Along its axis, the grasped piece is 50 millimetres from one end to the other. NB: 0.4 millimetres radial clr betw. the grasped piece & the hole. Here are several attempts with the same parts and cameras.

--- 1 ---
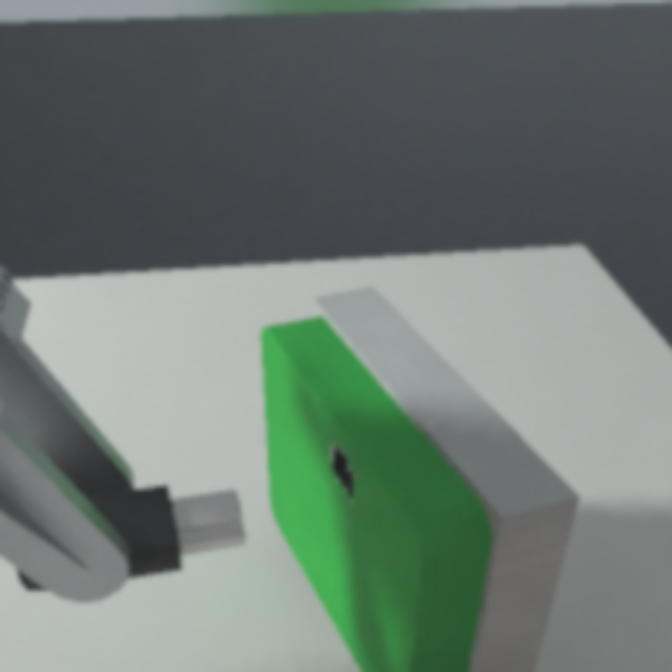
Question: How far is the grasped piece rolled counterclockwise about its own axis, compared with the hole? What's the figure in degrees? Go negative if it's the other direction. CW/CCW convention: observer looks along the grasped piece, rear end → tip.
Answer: -30

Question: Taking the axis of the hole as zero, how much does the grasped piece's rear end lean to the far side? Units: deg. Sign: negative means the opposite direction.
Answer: 7

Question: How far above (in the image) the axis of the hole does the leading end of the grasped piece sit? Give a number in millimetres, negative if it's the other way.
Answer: -4.3

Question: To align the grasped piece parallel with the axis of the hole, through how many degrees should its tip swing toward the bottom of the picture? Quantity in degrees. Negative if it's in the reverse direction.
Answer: -5

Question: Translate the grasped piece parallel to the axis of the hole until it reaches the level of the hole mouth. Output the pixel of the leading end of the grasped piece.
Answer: (342, 491)

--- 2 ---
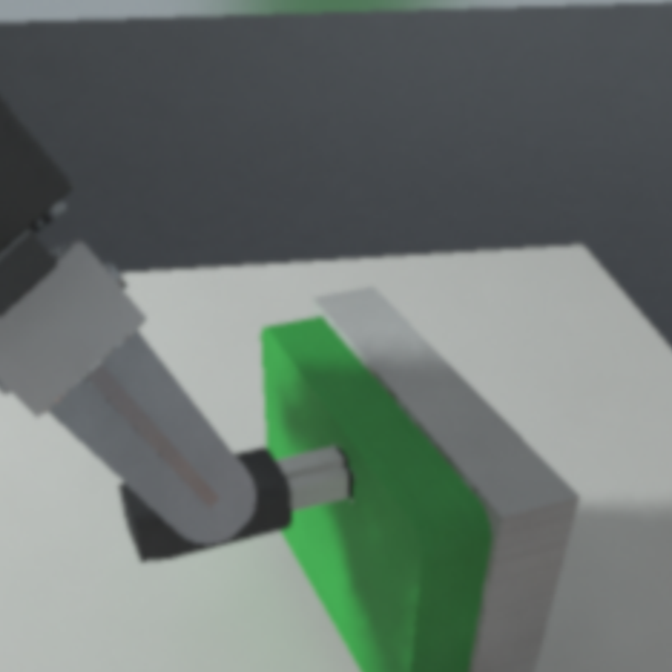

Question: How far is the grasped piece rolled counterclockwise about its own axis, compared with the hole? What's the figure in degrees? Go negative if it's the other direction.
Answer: 0

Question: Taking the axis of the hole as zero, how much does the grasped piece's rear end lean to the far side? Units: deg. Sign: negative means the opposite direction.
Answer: 0

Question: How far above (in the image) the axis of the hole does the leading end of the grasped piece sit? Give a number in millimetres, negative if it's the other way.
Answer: 0.3

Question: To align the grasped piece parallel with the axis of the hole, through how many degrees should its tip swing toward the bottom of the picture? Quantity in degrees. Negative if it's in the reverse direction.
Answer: 0

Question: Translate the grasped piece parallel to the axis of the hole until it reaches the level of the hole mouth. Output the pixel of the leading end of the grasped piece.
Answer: (342, 471)

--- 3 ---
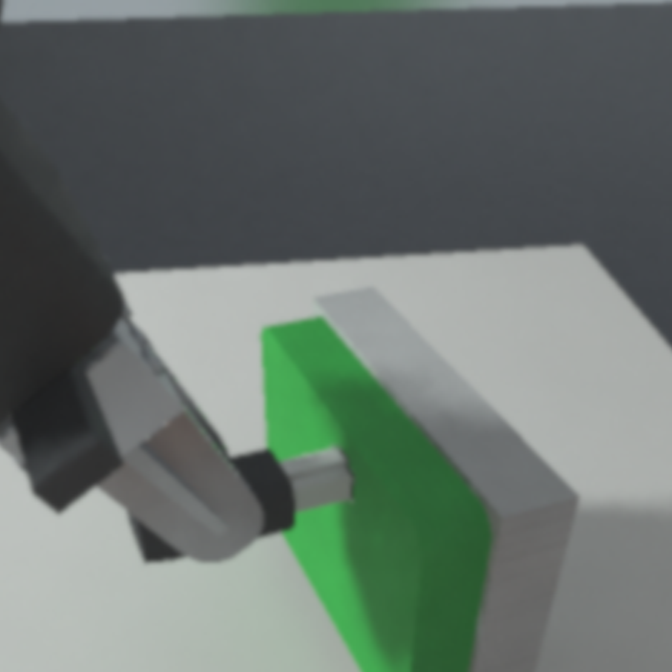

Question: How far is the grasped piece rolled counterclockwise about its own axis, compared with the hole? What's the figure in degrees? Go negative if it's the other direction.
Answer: 0

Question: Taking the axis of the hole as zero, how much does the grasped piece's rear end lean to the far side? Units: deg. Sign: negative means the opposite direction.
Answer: 0

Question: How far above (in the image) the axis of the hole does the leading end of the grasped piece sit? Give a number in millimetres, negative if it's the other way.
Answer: -0.2

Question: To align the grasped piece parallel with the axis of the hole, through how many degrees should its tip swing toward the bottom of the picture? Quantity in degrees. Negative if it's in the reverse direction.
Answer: 0

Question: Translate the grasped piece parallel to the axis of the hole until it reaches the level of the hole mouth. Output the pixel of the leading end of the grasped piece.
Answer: (342, 473)

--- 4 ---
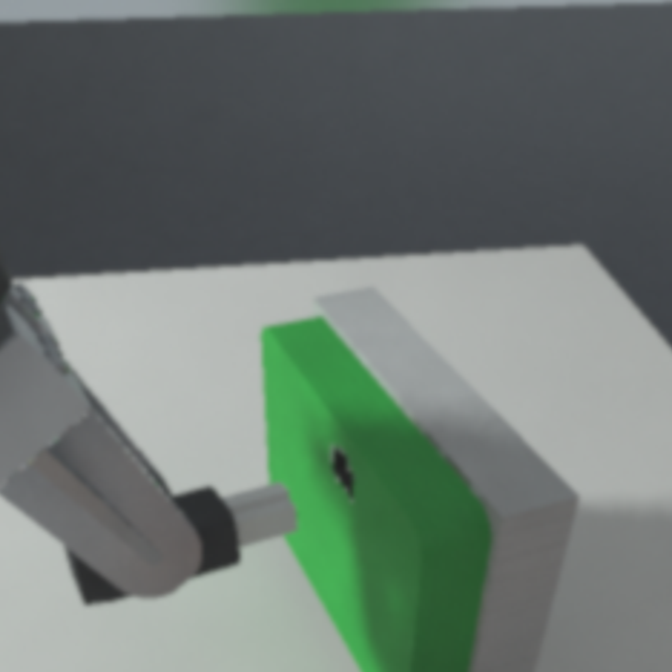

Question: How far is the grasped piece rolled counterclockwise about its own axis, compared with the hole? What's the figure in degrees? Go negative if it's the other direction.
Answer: 9

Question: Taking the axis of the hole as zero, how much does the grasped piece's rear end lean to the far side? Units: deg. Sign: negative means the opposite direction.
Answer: -2

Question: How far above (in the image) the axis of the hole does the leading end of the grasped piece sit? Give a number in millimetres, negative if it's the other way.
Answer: -4.6

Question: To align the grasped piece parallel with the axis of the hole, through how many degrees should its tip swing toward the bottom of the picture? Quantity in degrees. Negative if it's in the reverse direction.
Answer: 1

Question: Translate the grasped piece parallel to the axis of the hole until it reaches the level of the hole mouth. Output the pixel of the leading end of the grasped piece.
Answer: (348, 491)

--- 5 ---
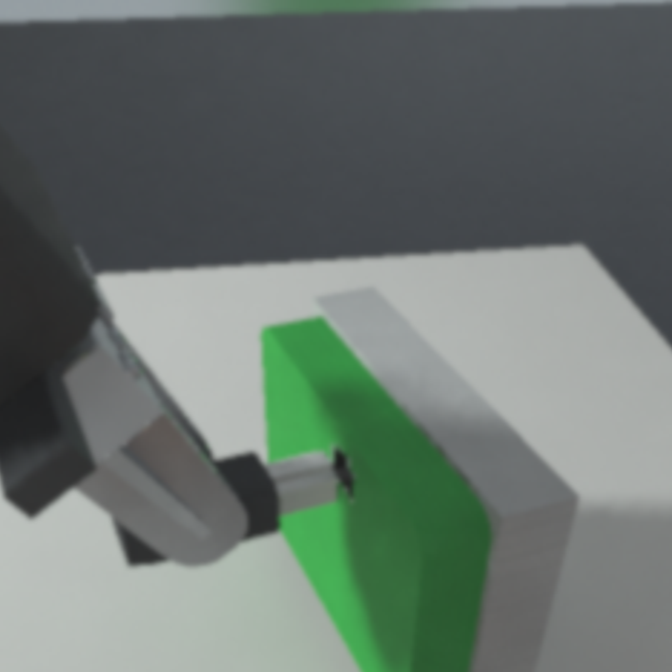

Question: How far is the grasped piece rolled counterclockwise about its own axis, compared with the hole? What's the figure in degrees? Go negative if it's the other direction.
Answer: 0

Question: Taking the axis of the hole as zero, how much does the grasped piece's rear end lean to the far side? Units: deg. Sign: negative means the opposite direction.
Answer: 0

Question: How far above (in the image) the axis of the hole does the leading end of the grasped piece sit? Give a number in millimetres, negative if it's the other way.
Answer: 0.0

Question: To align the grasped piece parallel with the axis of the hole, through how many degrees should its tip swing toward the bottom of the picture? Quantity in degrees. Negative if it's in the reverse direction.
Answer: 0

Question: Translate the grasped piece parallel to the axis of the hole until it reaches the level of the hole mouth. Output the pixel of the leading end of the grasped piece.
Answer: (342, 472)

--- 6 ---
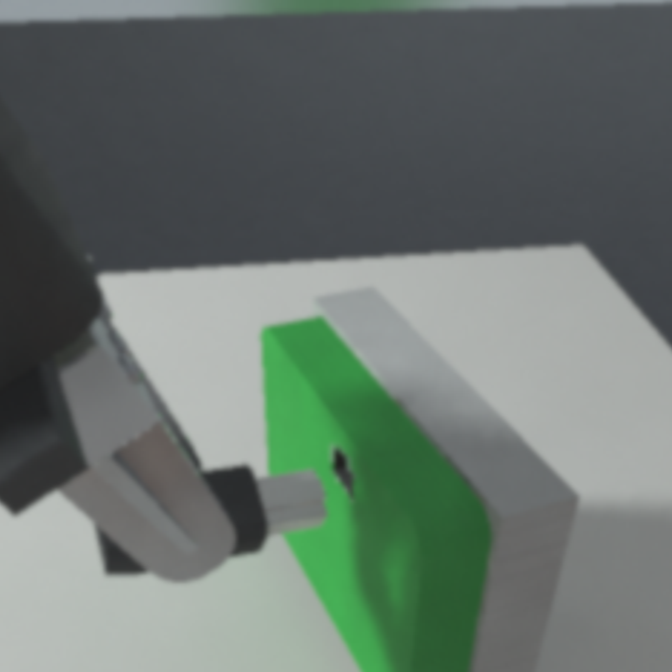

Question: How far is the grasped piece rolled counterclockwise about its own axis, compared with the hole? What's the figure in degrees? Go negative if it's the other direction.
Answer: -30

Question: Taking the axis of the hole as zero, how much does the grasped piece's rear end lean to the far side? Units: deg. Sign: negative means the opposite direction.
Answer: -2

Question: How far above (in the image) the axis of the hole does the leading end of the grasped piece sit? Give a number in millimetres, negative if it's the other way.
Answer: -4.2

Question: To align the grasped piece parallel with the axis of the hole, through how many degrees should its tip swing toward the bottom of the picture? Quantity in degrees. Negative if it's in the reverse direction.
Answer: -4

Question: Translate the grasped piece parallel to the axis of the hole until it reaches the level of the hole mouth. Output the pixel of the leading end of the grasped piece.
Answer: (351, 489)
